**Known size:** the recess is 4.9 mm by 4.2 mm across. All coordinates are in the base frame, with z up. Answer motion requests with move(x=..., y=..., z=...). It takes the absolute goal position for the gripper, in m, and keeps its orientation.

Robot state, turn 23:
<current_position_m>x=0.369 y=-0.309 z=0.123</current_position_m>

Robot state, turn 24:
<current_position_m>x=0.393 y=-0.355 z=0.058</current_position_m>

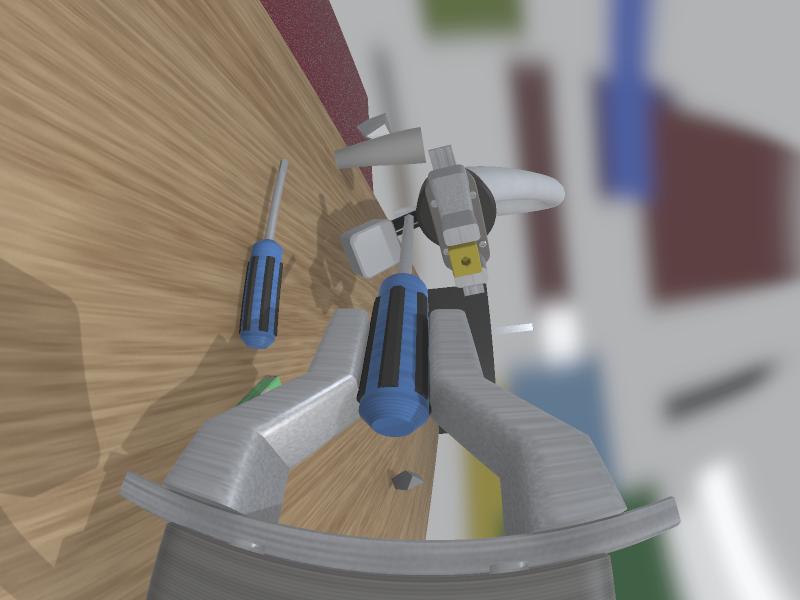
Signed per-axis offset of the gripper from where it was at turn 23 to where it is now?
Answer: x=0.024 y=-0.046 z=-0.065
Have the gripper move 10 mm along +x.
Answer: move(x=0.403, y=-0.355, z=0.058)
